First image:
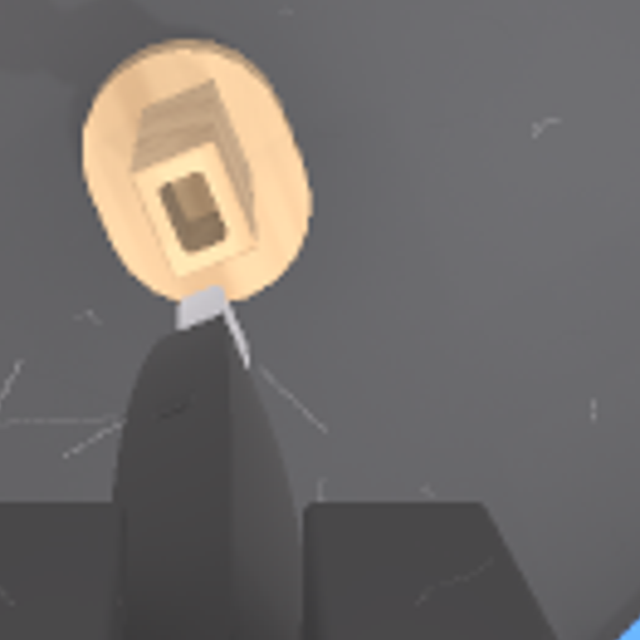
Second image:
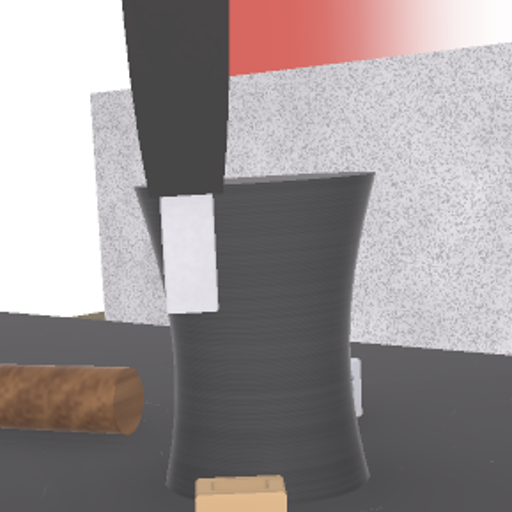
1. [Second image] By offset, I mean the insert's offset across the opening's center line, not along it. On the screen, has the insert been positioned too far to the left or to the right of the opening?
It has been positioned too far to the left.
